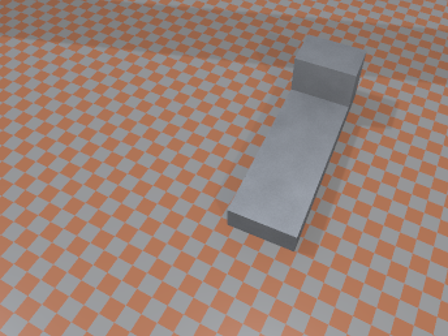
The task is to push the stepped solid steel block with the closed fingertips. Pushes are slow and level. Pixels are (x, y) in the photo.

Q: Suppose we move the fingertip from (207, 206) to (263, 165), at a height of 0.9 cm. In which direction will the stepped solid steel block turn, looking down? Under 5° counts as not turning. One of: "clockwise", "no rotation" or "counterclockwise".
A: counterclockwise
